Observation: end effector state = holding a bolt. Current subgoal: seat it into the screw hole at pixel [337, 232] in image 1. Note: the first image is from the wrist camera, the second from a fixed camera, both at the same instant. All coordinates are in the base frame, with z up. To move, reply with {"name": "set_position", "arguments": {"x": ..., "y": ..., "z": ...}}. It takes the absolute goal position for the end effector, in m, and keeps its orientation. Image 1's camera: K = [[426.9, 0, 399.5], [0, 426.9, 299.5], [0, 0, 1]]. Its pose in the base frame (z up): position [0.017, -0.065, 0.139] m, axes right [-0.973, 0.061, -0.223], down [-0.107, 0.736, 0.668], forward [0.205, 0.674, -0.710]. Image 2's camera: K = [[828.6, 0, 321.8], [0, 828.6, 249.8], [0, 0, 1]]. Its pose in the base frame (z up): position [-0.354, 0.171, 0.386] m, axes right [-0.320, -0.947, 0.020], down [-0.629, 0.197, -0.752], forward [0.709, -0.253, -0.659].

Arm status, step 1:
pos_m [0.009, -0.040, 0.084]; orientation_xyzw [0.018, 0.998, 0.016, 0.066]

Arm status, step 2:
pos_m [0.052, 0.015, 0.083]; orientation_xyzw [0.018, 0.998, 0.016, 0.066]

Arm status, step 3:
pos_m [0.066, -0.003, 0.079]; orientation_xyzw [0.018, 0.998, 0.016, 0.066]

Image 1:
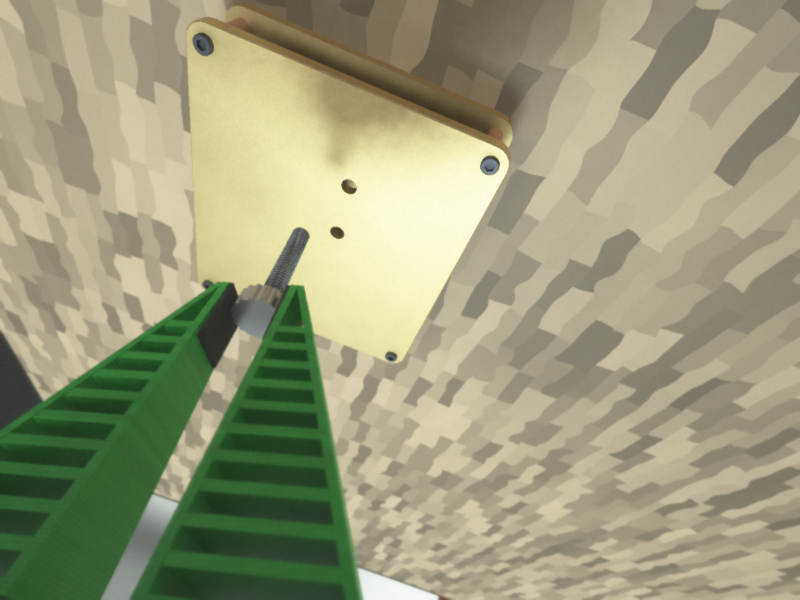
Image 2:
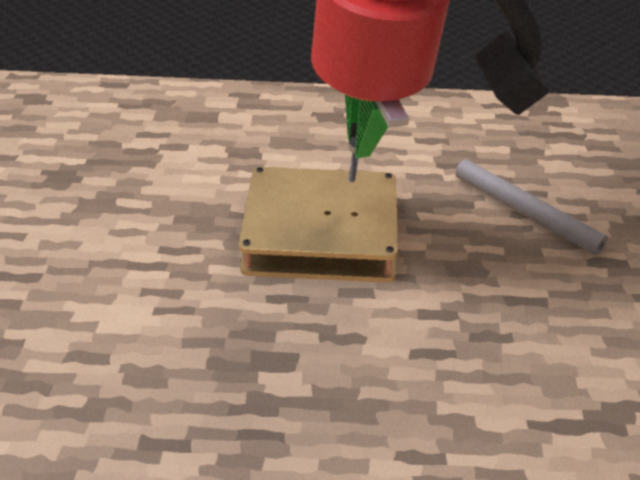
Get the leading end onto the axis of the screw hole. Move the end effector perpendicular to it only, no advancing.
{"name": "set_position", "arguments": {"x": 0.067, "y": 0.013, "z": 0.079}}
